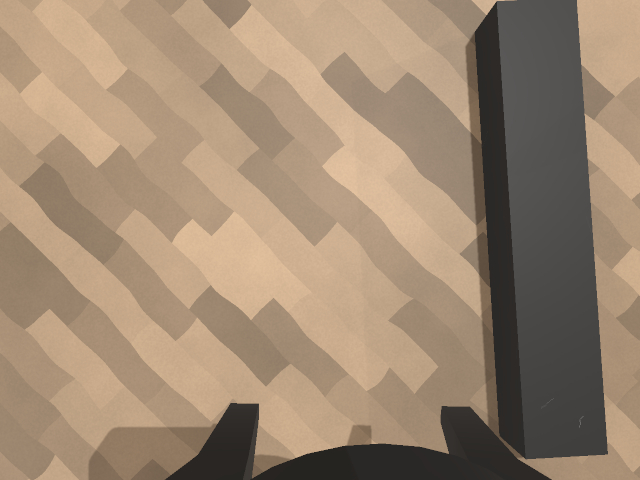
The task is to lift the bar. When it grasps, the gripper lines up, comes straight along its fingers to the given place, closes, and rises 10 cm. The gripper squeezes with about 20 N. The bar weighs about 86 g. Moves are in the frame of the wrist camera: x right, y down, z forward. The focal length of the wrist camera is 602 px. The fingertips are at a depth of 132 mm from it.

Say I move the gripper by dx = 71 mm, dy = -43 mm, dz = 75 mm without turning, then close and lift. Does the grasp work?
Yes.

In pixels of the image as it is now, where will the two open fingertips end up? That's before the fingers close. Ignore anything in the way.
(487, 223) and (602, 225)

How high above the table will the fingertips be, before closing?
9 mm
